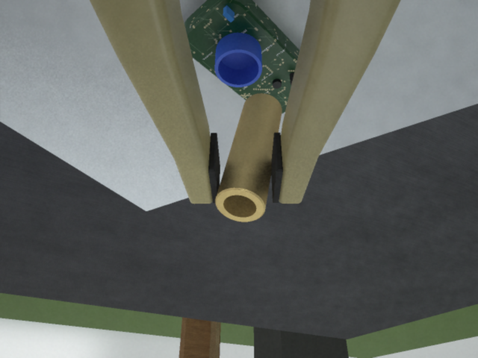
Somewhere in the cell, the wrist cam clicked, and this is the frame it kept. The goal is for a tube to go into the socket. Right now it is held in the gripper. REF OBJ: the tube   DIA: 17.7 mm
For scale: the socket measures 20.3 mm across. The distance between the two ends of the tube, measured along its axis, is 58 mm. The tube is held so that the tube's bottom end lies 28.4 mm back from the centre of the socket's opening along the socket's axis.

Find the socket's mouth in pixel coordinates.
(238,69)

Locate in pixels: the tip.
(262,110)

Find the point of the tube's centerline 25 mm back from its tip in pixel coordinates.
(254,145)

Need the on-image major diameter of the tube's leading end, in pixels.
39

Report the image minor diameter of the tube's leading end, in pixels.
32

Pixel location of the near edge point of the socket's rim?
(237,52)

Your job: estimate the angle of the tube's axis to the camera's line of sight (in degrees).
35.5

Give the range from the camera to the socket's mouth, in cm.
19.8 cm

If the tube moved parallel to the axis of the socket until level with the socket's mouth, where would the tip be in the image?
(260,68)

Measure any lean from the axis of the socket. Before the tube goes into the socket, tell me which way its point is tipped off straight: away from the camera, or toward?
Away

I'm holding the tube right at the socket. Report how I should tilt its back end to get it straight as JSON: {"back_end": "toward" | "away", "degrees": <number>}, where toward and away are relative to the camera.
{"back_end": "away", "degrees": 11.1}

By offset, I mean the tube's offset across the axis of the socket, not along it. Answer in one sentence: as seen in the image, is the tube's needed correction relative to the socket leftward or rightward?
Its needed correction is leftward.

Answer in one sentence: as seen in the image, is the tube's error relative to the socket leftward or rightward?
Its error is rightward.

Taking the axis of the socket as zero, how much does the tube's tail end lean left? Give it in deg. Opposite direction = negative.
9.5
